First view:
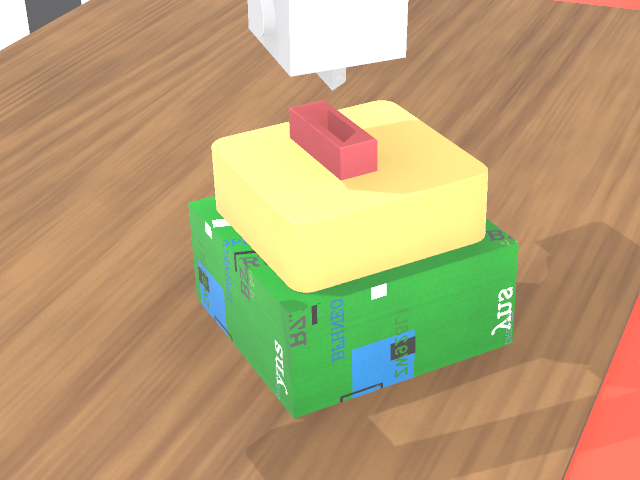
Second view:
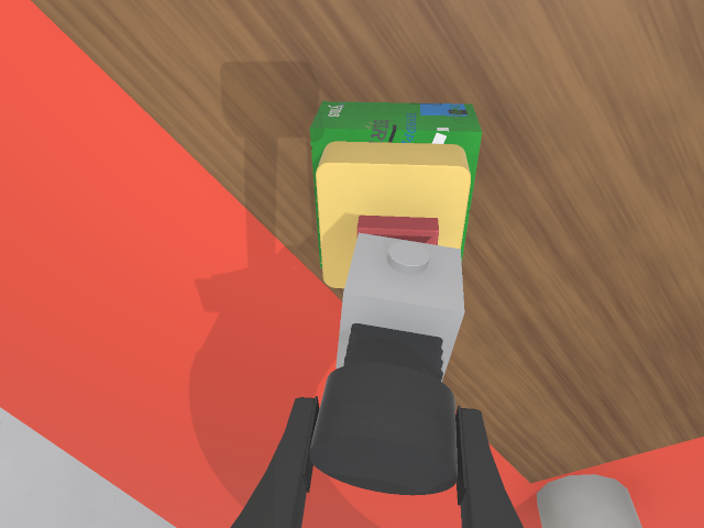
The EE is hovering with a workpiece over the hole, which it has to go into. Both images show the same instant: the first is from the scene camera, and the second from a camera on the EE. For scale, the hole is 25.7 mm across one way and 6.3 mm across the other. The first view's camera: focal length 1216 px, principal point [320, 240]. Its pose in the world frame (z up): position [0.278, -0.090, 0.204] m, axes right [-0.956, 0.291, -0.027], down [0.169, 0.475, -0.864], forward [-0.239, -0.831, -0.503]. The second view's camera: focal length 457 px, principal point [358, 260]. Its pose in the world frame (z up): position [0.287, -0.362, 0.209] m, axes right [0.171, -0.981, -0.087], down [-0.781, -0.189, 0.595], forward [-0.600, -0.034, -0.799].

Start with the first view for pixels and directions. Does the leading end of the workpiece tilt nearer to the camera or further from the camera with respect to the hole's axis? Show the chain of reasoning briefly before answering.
Leading end at [325, 71]
10 mm back along its center line: [325, 37]
If it were straight, that would be at [324, 36]
The difference has a component of 0.6 px nearer to the camera
At about 1.35 px/mm, that's 0.6 / 1.35 = 0.4 mm
Its rear end leans asin(0.4 / 10) = 2° that way, so its leading end points further from the camera
Answer: further
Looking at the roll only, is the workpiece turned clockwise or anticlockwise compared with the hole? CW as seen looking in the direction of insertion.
clockwise
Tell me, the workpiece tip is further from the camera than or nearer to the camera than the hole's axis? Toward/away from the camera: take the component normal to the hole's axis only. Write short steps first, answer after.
The first view: leading end at [325, 71], hole at [331, 122]
The second view: leading end at [403, 263], hole at [397, 242]
Let g be the gap along the axis, d the offset away from the first view's camera, and s the offset to the right in the first view
s ≈ -1.4 mm
In the first view it looks 13.7 mm out along the axis: 0.91 g + 0.42 d = 13.7
In the second view it looks 2.4 mm across the axis (right is positive): 0.88 d - 0.47 s = 2.4
Solving: g = 14.1 mm, d = 2.0 mm
Answer: further
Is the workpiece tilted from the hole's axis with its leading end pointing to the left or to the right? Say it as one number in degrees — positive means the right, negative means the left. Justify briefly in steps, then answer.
Leading end at [325, 71]
10 mm back along its center line: [325, 37]
If it were straight, that would be at [324, 36]
The difference has a component of 1.0 px to the right
At about 3.77 px/mm, that's 1.0 / 3.77 = 0.3 mm
Its rear end leans asin(0.3 / 10) = 2° that way, so its leading end points to the left
Answer: -2
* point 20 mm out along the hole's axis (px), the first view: [329, 53]
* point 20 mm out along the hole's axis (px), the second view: [396, 274]
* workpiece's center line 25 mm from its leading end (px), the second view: [398, 311]
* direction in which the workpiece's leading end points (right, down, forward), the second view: [0.14, -0.59, 0.79]
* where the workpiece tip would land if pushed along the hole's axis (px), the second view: [403, 241]
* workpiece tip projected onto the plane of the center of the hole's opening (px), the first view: [326, 119]
